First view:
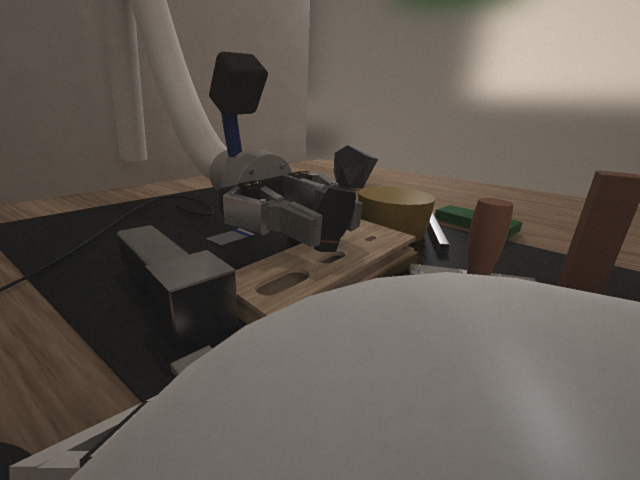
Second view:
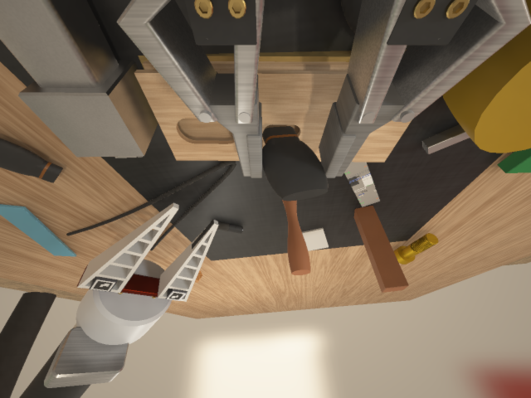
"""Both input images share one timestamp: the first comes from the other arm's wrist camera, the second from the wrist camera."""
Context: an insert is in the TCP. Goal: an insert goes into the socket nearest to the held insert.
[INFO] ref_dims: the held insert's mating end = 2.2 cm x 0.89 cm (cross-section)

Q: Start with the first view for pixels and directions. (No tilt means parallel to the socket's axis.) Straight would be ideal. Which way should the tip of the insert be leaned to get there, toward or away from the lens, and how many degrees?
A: Away from the lens, 8°
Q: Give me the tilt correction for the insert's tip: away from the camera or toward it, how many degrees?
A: Away from the camera, 8°
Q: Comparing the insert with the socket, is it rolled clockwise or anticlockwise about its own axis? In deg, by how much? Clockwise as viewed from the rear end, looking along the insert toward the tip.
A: clockwise, 8°
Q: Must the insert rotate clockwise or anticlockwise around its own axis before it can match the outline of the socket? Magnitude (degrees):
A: anticlockwise, 8°
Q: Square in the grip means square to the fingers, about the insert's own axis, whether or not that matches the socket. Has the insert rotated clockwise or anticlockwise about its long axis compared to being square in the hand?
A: clockwise
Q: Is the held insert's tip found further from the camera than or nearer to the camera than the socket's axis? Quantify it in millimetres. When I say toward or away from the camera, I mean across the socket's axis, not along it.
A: further, 1.0 mm
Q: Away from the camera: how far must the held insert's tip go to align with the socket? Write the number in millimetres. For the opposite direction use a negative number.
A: -1.0
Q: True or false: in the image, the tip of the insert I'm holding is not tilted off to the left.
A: False
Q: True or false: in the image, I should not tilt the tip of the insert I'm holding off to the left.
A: True
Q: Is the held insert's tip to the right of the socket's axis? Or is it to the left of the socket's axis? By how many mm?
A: left, 5.6 mm
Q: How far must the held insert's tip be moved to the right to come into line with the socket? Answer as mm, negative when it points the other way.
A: 5.6
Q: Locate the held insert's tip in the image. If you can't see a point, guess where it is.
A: (325, 249)
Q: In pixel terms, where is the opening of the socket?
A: (332, 257)
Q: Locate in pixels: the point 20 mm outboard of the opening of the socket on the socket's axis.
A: (332, 233)
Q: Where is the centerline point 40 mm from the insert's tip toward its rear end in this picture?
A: (339, 201)
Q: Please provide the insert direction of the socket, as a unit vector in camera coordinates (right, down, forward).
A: [0.01, 0.91, 0.41]
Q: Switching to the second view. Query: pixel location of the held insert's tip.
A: (278, 132)
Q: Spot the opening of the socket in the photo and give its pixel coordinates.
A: (282, 132)
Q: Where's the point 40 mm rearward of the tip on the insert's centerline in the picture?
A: (299, 181)
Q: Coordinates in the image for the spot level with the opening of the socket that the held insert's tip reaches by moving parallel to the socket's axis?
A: (277, 126)
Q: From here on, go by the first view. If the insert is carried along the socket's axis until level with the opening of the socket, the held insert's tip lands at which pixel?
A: (325, 256)
